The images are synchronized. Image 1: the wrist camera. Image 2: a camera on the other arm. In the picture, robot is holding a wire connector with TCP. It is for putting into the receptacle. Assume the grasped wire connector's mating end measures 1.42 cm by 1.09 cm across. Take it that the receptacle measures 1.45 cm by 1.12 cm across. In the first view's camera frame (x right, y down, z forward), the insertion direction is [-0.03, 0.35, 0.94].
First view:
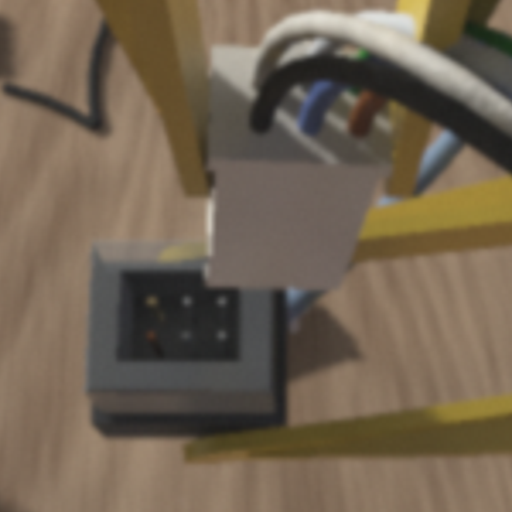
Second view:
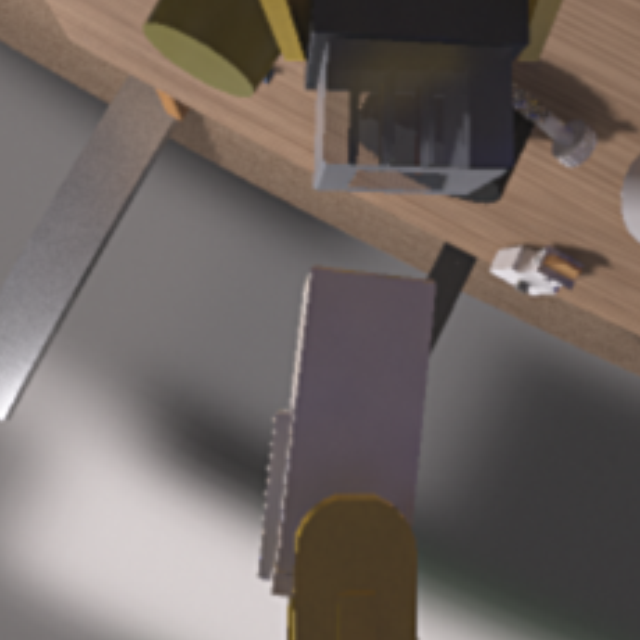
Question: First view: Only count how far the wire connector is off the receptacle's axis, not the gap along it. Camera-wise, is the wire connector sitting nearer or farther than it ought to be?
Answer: farther

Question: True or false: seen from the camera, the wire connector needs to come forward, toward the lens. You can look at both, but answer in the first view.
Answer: True

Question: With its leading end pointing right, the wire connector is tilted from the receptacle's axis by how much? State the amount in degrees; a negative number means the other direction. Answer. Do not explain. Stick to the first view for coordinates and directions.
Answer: -7

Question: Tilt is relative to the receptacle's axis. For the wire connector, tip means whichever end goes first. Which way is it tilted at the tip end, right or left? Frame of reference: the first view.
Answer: left

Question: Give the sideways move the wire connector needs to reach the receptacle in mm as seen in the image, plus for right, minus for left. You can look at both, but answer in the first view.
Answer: -12 mm

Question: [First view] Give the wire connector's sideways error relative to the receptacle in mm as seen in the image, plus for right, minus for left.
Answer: +12 mm

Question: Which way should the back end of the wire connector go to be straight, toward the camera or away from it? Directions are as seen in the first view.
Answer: Toward the camera, by 4°.
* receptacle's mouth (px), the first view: x=179, y=314
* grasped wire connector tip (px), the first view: x=273, y=243
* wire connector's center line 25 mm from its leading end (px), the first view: x=296, y=126
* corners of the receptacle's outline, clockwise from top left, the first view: x=120, y=269, x=241, y=269, x=240, y=361, x=116, y=361
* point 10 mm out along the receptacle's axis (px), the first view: x=169, y=290
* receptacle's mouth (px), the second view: x=403, y=181
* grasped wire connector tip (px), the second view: x=365, y=282
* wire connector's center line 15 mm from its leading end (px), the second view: x=348, y=441
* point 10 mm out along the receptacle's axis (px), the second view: x=402, y=274
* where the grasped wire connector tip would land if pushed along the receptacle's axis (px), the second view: x=368, y=164
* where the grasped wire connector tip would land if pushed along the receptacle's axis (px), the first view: x=275, y=274

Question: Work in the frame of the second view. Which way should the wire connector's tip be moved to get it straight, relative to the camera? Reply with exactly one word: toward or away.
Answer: toward
